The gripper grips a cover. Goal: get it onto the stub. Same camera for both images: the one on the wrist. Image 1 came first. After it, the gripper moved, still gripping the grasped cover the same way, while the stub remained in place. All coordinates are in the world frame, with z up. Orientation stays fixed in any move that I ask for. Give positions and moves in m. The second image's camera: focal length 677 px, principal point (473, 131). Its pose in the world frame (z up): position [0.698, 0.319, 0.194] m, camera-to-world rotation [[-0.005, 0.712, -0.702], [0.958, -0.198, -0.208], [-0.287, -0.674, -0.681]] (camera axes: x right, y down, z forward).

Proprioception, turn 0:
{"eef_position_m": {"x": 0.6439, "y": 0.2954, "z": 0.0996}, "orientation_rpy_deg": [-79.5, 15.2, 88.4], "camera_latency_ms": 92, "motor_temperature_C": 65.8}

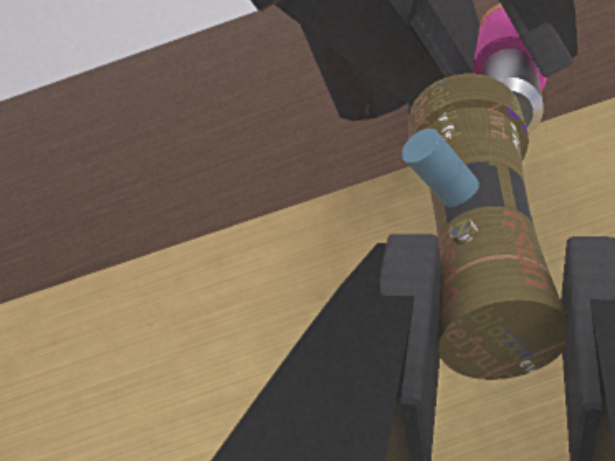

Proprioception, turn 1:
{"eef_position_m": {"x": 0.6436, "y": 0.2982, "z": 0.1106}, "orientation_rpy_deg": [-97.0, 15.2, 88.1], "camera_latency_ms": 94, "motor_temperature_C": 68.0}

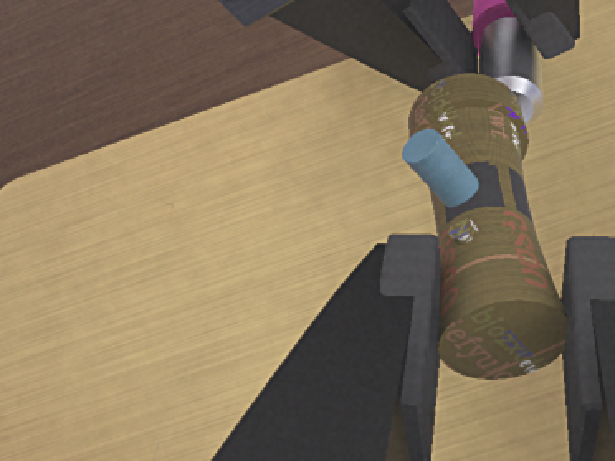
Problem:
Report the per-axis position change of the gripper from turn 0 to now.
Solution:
{"x": -0.0003, "y": 0.0028, "z": 0.0110}

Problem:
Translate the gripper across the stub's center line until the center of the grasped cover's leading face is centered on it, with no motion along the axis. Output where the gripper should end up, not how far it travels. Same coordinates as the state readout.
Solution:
{"x": 0.6439, "y": 0.3065, "z": 0.1085}

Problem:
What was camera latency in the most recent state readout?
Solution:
94 ms
